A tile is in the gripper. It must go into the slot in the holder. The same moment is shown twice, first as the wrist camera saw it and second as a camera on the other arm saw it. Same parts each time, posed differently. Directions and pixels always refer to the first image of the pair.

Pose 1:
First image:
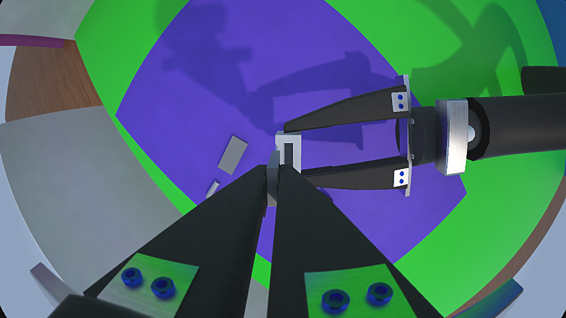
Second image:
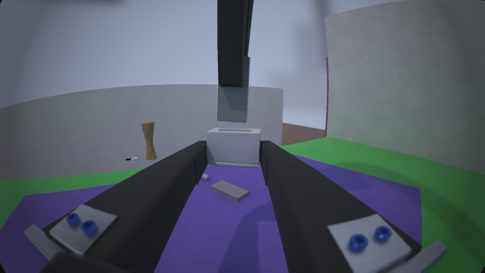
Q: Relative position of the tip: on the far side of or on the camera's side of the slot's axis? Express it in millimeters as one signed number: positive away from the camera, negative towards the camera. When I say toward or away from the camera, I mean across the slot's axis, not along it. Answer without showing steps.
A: +5.7
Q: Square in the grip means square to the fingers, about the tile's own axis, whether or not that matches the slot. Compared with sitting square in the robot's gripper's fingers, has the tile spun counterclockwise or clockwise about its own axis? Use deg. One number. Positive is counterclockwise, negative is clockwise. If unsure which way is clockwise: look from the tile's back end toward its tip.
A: 0.0

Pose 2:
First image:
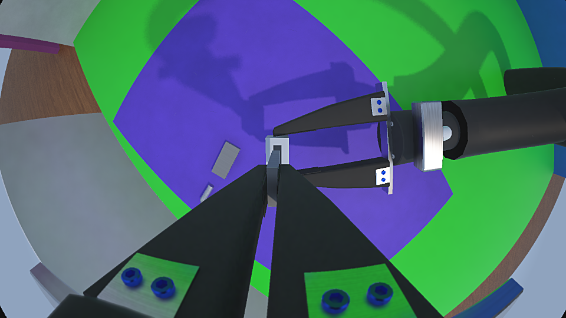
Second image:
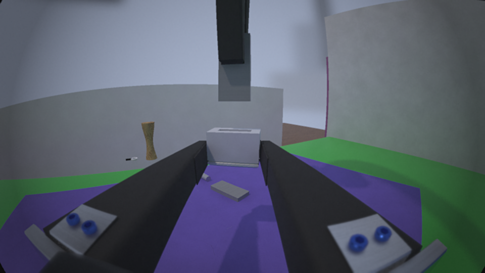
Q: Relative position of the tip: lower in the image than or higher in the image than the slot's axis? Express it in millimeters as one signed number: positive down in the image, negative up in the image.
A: 0.0
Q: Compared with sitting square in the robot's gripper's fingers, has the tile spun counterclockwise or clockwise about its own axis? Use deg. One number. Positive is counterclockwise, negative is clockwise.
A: 0.0

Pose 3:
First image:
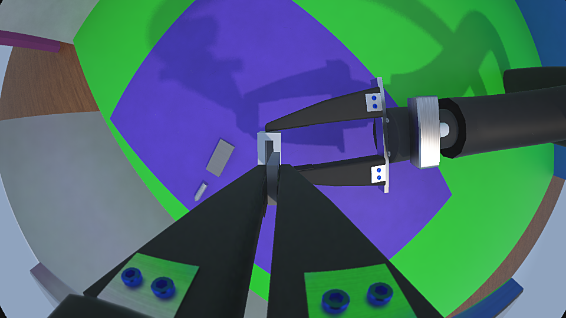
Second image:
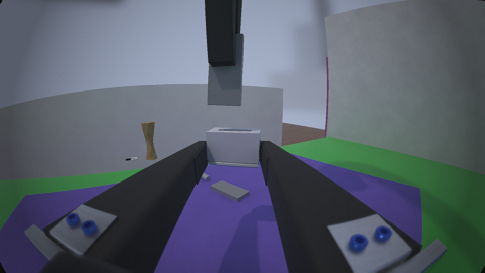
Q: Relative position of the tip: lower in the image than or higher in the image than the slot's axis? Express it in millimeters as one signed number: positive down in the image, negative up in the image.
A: +6.0
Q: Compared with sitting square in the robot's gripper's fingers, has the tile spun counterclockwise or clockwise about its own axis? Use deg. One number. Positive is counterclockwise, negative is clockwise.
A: 0.0

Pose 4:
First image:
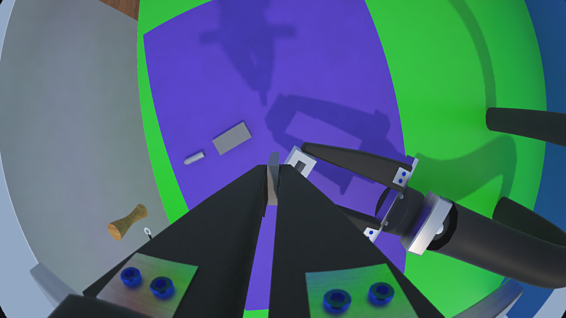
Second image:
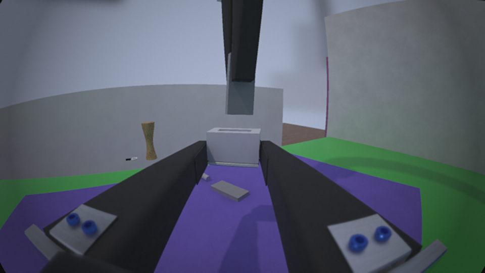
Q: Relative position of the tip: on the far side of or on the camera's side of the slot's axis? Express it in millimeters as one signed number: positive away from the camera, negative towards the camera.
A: -10.1
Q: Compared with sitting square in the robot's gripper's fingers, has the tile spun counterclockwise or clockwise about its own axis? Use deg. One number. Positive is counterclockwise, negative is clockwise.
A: 0.0
